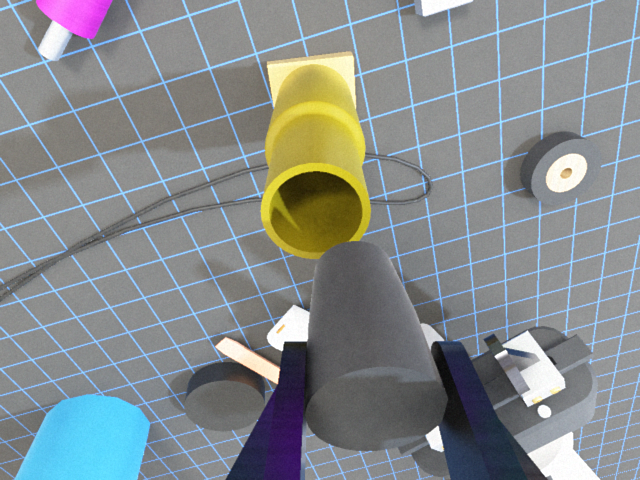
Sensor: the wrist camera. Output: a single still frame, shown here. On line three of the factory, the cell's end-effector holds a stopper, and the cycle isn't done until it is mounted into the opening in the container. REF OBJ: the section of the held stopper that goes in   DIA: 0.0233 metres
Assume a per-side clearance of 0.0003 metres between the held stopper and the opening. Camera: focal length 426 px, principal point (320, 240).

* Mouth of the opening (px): (315, 214)
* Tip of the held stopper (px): (353, 272)
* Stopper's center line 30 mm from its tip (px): (370, 374)
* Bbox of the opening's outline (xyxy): [269, 171, 362, 252]
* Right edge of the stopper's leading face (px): (392, 269)
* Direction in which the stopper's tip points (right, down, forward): [-0.04, -0.57, 0.82]
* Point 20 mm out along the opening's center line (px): (316, 259)
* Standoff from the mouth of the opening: 11.8 mm
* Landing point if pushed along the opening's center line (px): (349, 246)
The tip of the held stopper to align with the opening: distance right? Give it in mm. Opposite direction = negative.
-8.2
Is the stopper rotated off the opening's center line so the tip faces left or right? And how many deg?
Left, 1 deg
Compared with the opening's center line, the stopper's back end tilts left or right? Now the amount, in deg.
Right, 1 deg
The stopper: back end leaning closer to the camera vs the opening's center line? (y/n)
No
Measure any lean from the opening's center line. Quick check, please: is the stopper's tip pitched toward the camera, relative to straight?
Yes
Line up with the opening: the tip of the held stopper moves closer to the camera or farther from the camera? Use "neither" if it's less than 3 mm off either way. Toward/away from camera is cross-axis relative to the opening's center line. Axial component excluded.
Closer
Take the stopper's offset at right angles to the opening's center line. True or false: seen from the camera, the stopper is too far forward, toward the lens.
False
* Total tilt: 3 deg
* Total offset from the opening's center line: 13.4 mm
